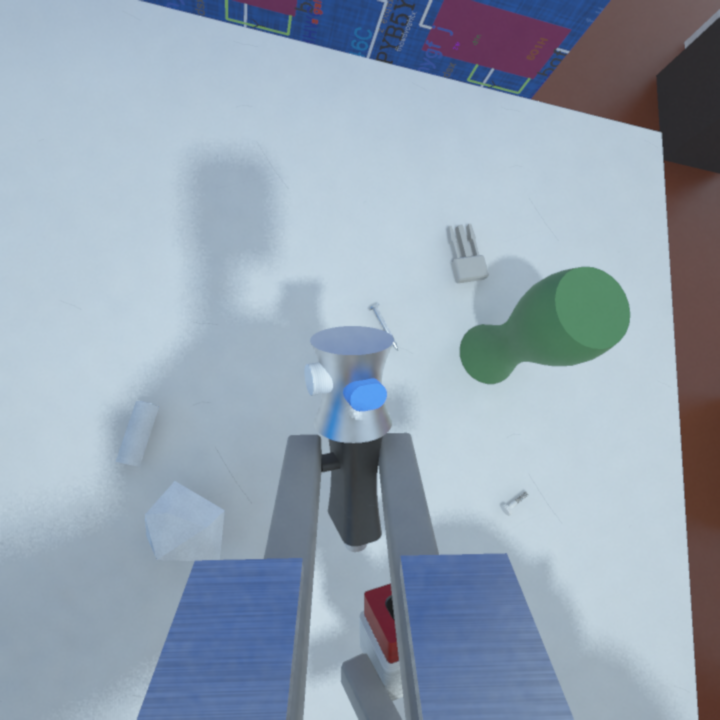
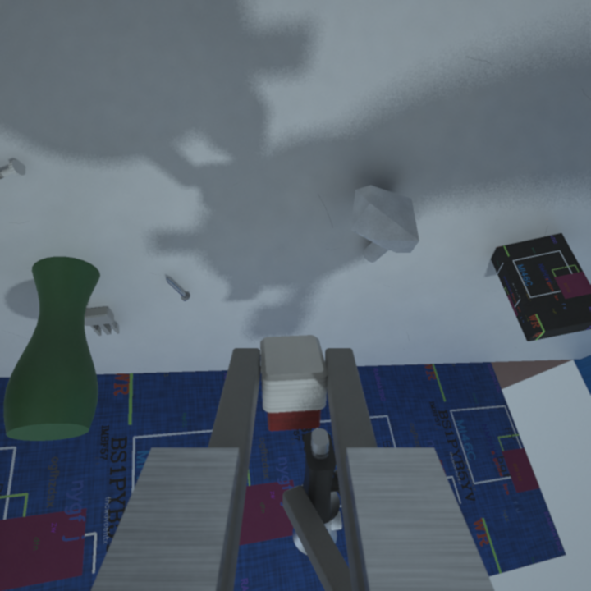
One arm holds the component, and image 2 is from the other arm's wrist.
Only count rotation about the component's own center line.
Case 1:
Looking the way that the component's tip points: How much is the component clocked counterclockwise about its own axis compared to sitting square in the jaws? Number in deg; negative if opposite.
20.2

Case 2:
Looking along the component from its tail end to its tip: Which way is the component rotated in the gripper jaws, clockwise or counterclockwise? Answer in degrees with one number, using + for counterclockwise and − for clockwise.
20.2
